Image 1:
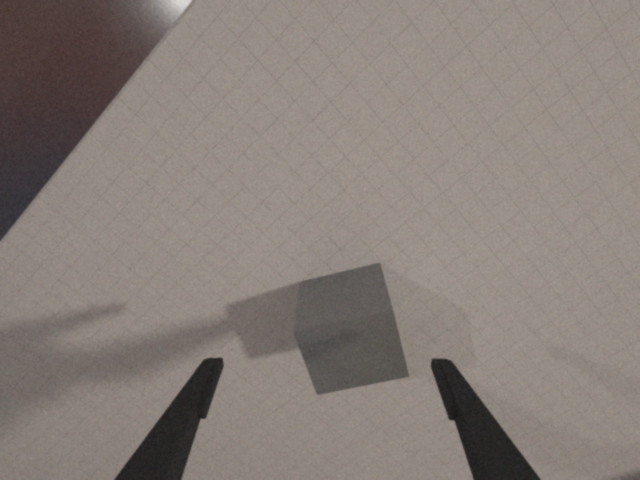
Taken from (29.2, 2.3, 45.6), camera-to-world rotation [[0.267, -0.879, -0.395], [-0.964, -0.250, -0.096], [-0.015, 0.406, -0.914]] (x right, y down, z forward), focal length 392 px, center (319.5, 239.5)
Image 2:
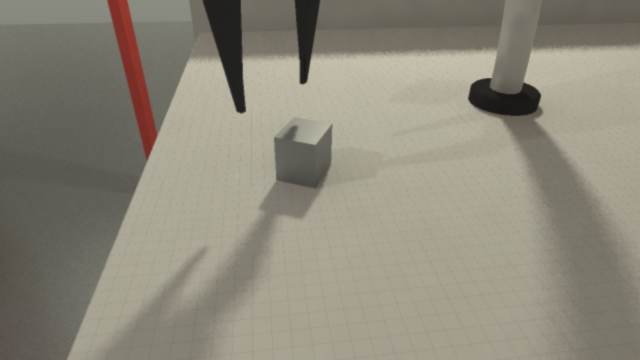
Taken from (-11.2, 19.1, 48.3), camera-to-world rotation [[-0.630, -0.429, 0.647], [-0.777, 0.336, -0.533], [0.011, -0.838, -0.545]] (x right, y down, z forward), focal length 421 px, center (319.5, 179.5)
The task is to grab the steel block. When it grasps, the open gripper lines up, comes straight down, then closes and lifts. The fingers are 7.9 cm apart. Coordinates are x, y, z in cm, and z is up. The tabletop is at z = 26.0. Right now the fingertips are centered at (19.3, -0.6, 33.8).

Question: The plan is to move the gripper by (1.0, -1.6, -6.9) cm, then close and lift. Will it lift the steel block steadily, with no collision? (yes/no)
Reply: no

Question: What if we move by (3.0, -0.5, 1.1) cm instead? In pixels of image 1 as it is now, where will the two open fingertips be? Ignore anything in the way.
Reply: (246, 317) and (488, 317)

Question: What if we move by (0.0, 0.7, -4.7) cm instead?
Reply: (232, 292) and (393, 292)

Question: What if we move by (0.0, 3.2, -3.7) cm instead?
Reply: (174, 290) and (346, 290)

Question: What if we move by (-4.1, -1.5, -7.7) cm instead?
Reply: (266, 331) and (396, 331)
